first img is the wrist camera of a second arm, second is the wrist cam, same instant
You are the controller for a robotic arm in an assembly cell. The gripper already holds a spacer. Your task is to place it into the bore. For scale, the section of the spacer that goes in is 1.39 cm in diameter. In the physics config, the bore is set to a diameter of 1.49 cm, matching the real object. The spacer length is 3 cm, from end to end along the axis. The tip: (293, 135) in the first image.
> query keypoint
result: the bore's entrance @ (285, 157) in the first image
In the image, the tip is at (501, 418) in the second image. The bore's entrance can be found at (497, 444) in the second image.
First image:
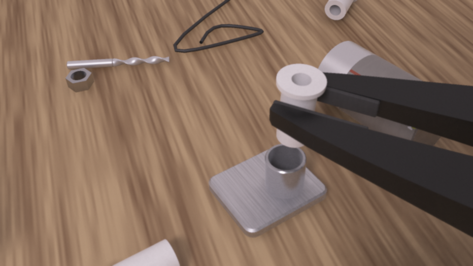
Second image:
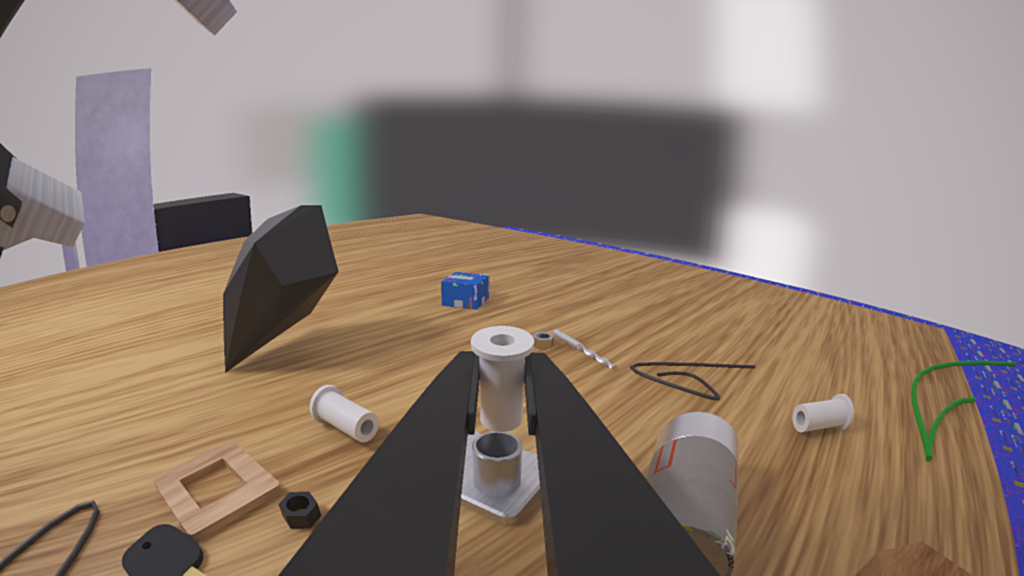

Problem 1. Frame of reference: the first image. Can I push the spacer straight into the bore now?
Not yet. Swing the spacer's tail end 4° left, pivoting on its tip. Shift the spacer 2.8 mm left. Then guide it straight in.
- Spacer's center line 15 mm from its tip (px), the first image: (297, 108)
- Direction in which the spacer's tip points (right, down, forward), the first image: [-0.03, 0.70, 0.71]
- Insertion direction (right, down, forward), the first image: [0.04, 0.73, 0.68]
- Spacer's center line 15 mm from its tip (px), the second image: (501, 381)
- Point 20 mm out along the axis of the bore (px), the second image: (497, 396)
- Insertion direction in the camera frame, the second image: [-0.03, 0.96, 0.29]
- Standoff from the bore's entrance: 12.8 mm
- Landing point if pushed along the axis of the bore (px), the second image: (500, 449)
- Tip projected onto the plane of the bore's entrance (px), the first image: (292, 157)

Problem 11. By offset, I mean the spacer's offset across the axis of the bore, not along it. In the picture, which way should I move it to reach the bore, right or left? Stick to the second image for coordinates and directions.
left

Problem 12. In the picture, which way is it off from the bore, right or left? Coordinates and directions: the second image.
right
